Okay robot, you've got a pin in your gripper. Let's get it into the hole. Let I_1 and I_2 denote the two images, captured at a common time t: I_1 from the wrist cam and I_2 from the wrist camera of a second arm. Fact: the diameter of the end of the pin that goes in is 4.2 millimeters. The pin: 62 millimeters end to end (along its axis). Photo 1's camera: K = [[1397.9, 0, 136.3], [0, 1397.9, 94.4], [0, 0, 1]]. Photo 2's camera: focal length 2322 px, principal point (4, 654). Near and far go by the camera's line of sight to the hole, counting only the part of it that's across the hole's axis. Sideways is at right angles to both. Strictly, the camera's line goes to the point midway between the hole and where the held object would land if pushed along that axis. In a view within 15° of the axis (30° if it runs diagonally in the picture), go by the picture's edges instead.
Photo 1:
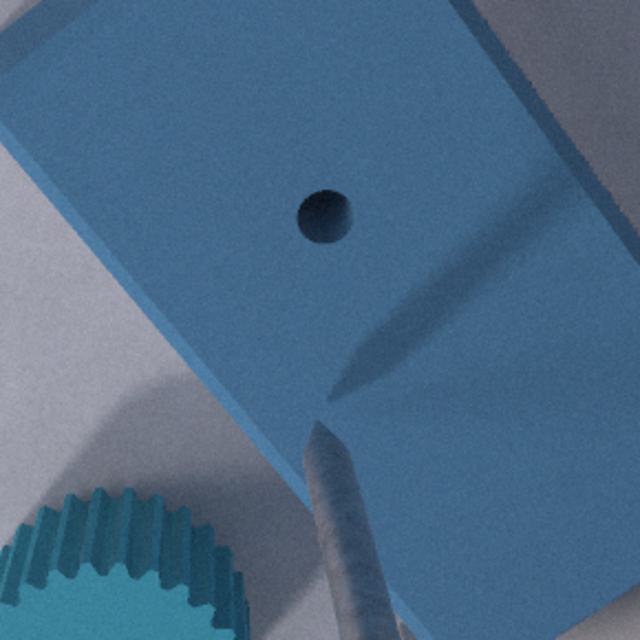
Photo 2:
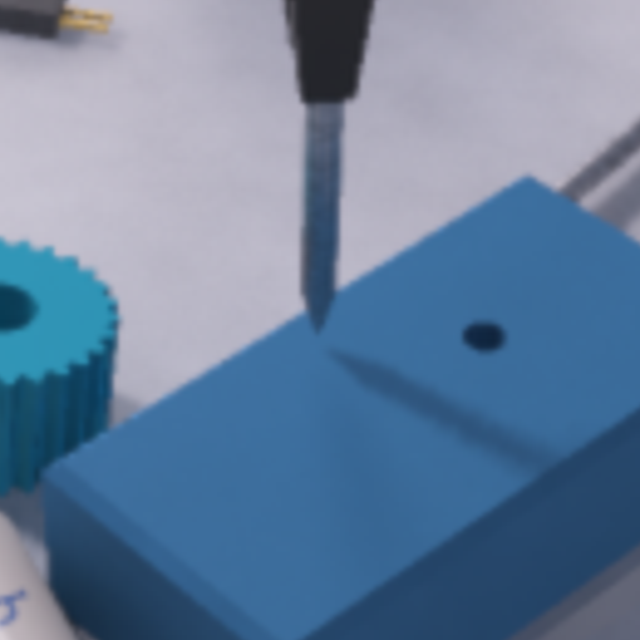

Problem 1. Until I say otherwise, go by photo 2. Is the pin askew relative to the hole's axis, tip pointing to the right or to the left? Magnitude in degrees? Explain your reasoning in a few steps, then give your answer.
Tip at (317, 333)
30 mm back along its center line: (323, 113)
If it were straight, that would be at (330, 119)
The difference has a component of 7.1 px to the left
At about 9.47 px/mm, that's 7.1 / 9.47 = 0.7 mm
Its back end leans asin(0.7 / 30) = 1° that way, so its tip points to the right
Answer: 1° right
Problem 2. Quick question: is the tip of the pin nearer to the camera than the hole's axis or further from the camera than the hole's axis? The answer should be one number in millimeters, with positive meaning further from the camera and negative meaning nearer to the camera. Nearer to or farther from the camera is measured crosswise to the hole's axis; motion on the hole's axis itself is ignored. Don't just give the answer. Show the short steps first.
Photo 2: tip at (317, 333), hole at (484, 336)
Photo 1: tip at (317, 423), hole at (325, 217)
Let g be the gap along the axis, d the offset away from photo 2's camera, and s the offset to the right in photo 2
s ≈ -19.1 mm
In photo 2 it looks -1.5 mm out along the axis: 0.75 g + 0.66 d + 0.03 s = -1.5
In photo 1 it looks 16.8 mm out along the axis: 0.38 g - 0.55 d - 0.74 s = 16.8
Solving: g = 1.9 mm, d = -3.5 mm
Answer: -3.5
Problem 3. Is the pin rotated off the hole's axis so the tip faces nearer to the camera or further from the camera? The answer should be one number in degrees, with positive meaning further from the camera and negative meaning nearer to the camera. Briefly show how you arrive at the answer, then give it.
If it were straight, the pin would be seen about 49° from end-on
It's seen about 50° from end-on
Its back end leans 50 - 49 = 1° further from the camera, so its tip points nearer to the camera
Answer: -1
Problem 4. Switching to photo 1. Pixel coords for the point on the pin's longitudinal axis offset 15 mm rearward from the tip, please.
(340, 517)
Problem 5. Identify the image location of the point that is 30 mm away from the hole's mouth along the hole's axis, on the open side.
(397, 370)
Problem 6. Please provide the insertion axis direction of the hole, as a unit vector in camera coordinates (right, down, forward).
[-0.03, -0.27, 0.96]
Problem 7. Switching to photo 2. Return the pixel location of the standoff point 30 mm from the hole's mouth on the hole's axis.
(512, 123)
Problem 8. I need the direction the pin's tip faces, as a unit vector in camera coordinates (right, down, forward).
[0.08, 0.68, 0.73]
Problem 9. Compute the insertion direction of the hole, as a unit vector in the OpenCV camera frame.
[0.06, 0.65, 0.76]
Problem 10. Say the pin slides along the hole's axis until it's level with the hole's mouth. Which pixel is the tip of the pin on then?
(316, 344)
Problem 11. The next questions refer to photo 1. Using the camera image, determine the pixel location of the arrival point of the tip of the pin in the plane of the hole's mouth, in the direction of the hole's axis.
(314, 413)
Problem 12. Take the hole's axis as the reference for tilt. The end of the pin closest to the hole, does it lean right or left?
It leans right.
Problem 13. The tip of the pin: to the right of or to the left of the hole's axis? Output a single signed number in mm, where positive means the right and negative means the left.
-7.3
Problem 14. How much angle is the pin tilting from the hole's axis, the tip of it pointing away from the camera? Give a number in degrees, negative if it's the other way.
0
